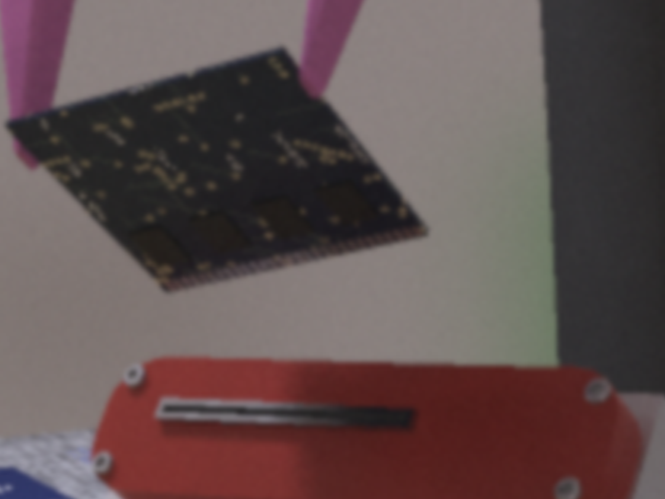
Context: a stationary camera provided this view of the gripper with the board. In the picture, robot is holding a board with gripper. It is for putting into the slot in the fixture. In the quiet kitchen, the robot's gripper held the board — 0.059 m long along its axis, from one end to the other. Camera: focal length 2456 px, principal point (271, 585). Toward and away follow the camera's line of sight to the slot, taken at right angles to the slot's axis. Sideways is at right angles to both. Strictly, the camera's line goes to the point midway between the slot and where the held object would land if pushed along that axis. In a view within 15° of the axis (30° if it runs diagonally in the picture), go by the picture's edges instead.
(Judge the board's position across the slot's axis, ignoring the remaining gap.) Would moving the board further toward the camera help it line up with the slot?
Yes
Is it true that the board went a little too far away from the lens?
Yes
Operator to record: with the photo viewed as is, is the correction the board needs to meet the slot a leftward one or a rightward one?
Leftward
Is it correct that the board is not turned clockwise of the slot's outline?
Yes
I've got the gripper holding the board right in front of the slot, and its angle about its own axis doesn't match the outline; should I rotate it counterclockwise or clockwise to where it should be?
Rotate it 12.9° clockwise.
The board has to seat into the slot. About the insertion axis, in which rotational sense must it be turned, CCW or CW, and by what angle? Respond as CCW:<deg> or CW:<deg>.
CW:12.9
